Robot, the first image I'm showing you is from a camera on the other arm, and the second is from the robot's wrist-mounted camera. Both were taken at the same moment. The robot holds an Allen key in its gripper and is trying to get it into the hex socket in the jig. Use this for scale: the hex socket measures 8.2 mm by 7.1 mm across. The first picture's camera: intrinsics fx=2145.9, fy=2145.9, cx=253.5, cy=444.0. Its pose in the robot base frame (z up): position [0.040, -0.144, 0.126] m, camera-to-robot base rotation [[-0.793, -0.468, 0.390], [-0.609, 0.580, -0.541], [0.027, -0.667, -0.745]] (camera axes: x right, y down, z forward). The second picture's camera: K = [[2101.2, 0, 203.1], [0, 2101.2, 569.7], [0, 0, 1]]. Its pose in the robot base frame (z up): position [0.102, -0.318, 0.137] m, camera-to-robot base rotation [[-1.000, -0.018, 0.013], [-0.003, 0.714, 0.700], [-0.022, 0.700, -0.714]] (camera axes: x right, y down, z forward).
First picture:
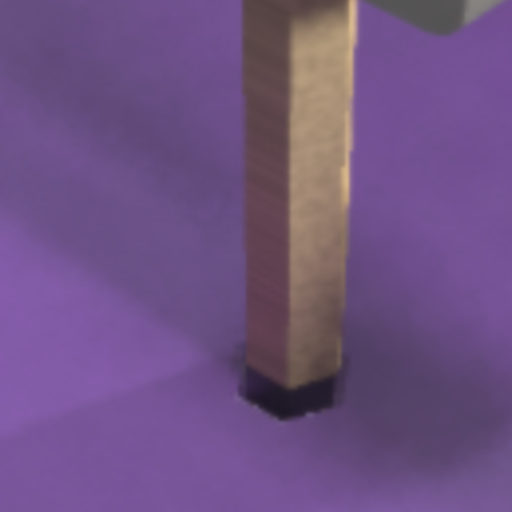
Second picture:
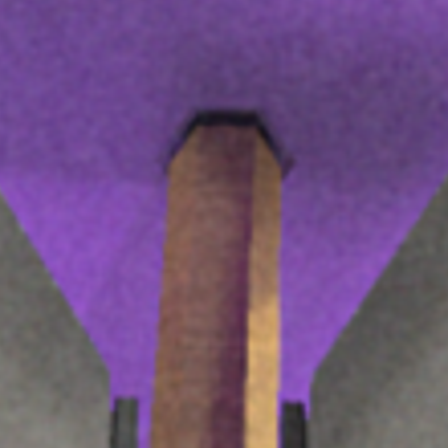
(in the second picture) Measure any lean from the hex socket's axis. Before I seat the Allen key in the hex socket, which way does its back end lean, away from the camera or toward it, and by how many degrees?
Away from the camera, by 2 degrees.

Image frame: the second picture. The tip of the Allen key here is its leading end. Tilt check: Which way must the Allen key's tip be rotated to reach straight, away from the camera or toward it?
The tip must be rotated 2° away from the camera.

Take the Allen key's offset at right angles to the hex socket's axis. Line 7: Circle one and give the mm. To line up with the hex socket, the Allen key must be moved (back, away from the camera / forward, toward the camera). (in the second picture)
Back, away from the camera, 1 mm
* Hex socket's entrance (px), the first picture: [288, 374]
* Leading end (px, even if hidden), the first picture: [295, 354]
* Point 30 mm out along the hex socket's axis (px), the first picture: [306, 49]
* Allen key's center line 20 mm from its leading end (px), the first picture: [297, 150]
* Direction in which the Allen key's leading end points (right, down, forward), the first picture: [0.01, 0.65, 0.76]
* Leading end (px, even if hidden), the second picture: [225, 163]
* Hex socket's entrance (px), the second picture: [226, 161]
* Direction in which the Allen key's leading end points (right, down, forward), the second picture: [0.03, -0.73, 0.69]
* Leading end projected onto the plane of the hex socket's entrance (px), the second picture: [225, 151]
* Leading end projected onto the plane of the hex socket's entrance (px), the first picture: [294, 368]

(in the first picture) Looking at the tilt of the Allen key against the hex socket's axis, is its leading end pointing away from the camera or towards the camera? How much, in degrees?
1 degree away
